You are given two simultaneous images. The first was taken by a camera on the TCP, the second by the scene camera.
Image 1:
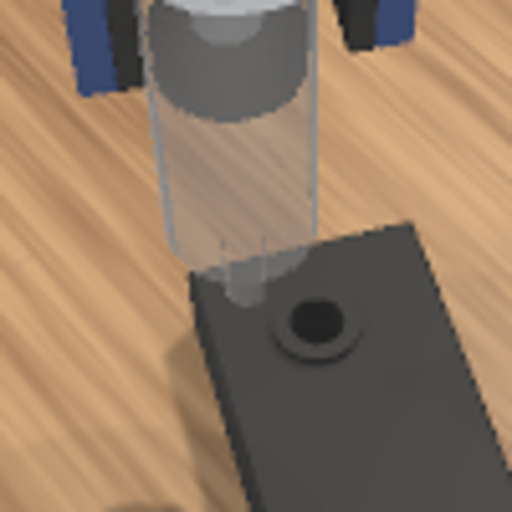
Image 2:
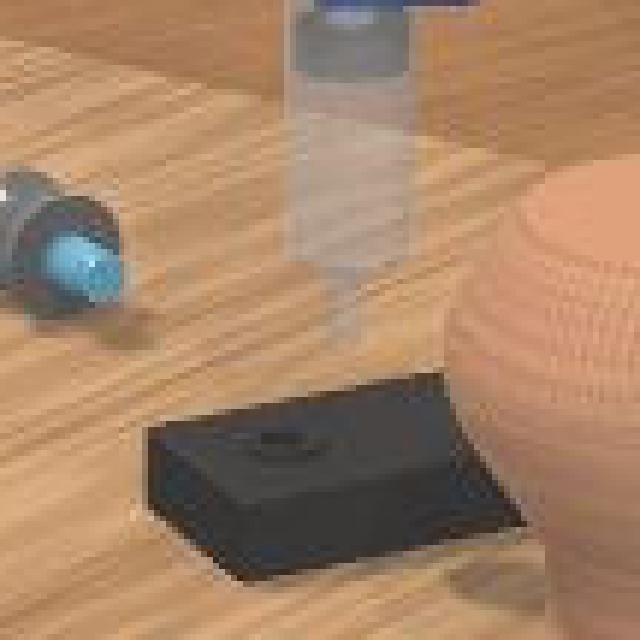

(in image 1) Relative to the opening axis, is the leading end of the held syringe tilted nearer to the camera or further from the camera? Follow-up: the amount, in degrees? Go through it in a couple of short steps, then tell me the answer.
Leading end at (246, 291)
30 mm back along its center line: (233, 116)
If it were straight, that would be at (233, 116)
The difference has a component of 0.0 px further from the camera
At about 7.9 px/mm, that's 0.0 / 7.9 = 0.0 mm
Its rear end leans asin(0.0 / 30) = 0° that way
=> 0 degrees

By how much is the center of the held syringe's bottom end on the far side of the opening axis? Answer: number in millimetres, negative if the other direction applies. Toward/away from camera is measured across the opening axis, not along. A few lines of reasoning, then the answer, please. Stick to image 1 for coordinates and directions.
Image 1: leading end at (246, 291), opening at (316, 321)
Image 2: leading end at (345, 343), opening at (283, 438)
Let g be the gap along the axis, d the offset away from image 1's camera, and s the offset to the right in image 1
s ≈ -8.0 mm
In image 1 it looks 3.3 mm out along the axis: 0.55 g + 0.84 d + 0.03 s = 3.3
In image 2 it looks 12.5 mm out along the axis: 0.93 g - 0.09 d + 0.37 s = 12.5
Solving: g = 16.0 mm, d = -6.3 mm
=> -6.3

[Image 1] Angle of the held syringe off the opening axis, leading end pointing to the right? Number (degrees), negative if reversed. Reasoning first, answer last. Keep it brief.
Leading end at (246, 291)
30 mm back along its center line: (233, 116)
If it were straight, that would be at (233, 116)
The difference has a component of 0.0 px to the left
At about 10.46 px/mm, that's 0.0 / 10.46 = 0.0 mm
Its rear end leans asin(0.0 / 30) = 0° that way
=> 0
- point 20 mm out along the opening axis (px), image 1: (316, 223)
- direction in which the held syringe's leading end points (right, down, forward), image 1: [0.04, 0.47, 0.88]
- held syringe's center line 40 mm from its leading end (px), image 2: (351, 47)
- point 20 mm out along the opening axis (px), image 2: (284, 298)
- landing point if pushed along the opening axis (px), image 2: (343, 456)
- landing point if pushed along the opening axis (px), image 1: (251, 367)
